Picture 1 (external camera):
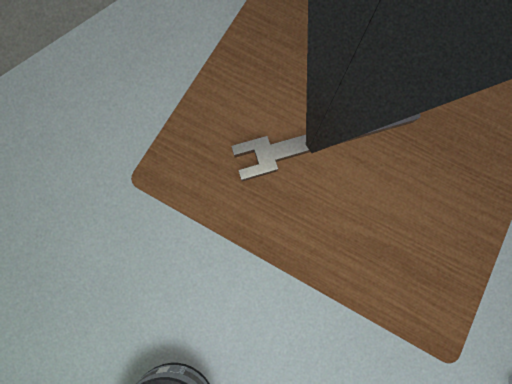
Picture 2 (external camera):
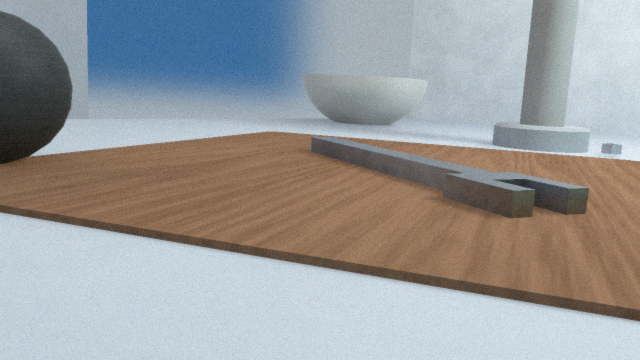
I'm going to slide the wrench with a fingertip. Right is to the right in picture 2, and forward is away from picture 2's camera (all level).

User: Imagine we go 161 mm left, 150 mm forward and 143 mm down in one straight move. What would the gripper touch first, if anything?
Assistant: Nothing
